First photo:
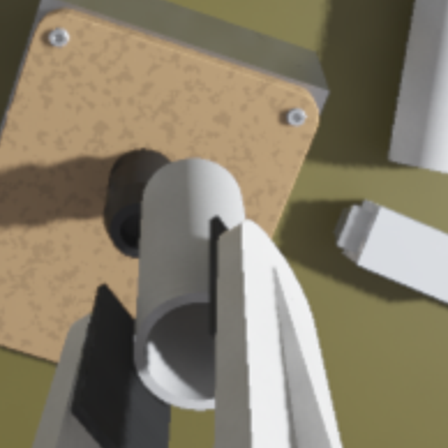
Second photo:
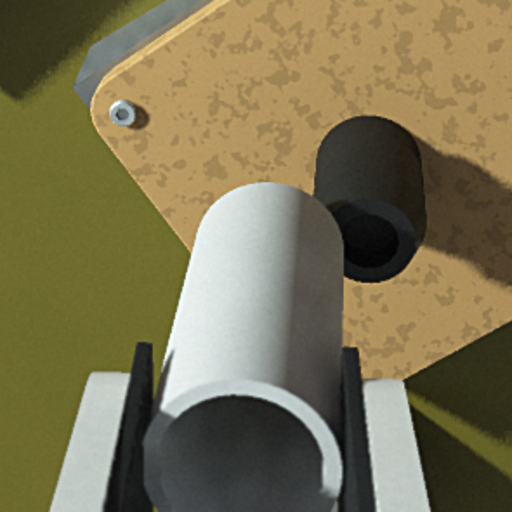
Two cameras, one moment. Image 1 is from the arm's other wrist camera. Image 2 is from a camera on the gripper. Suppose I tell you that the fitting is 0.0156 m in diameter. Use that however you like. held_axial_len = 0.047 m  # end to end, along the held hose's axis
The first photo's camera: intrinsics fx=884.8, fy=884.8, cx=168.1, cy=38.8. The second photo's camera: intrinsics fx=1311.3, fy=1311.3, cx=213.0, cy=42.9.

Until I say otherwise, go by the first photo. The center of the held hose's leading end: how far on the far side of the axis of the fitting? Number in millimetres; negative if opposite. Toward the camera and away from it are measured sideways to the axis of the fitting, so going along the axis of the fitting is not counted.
-8
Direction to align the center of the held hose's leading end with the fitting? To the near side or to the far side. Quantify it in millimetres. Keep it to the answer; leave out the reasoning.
8 mm to the far side
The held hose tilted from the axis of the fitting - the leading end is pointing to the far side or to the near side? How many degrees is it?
1.5° to the near side
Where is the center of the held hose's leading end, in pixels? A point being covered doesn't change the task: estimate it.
(191, 203)
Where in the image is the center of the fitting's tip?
(139, 231)
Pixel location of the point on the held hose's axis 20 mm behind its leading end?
(195, 255)
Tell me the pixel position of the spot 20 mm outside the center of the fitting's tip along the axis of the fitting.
(135, 282)
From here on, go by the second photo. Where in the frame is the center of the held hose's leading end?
(269, 250)
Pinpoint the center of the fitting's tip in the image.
(368, 241)
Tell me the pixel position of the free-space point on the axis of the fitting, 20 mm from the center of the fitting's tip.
(368, 319)
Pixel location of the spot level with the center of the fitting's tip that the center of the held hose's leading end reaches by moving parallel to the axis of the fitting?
(271, 238)
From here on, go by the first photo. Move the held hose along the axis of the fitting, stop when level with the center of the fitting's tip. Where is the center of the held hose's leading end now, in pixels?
(191, 196)
